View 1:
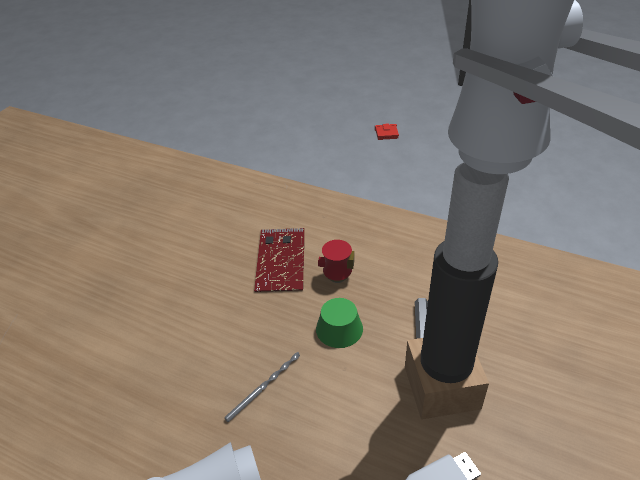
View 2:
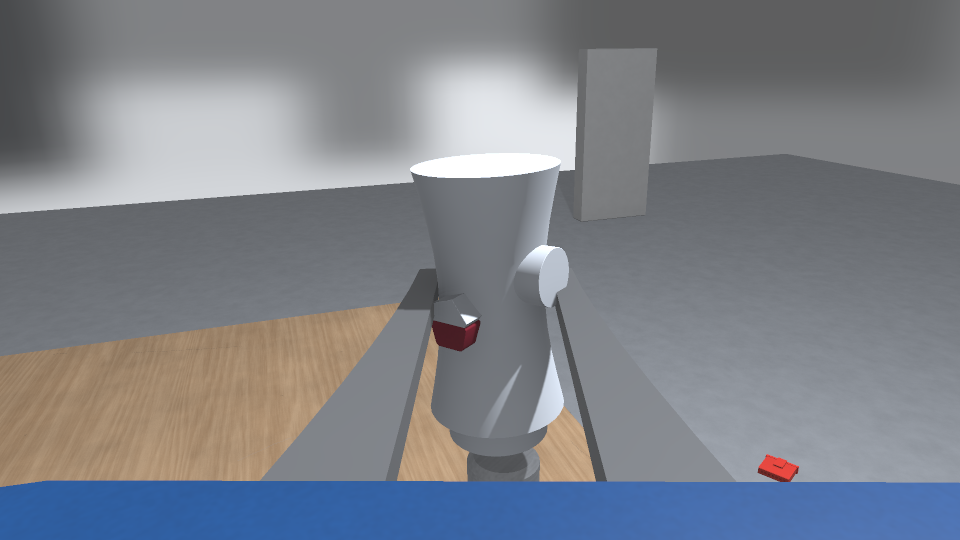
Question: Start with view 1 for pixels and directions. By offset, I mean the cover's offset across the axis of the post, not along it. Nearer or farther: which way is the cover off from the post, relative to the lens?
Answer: Nearer
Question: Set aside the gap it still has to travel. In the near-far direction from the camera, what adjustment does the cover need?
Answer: Move it farther from the camera.
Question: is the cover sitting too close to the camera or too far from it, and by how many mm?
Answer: too close to the camera, 3 mm
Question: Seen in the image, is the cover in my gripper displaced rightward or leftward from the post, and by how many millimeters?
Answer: Rightward, 4 mm
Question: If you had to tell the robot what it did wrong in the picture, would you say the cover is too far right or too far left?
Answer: I'd say it's too far right.
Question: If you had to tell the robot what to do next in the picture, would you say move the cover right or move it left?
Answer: I'd say move it left.
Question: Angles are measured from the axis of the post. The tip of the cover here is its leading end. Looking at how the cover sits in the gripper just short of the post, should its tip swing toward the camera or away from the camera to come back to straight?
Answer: Its tip should swing 2° toward the camera.
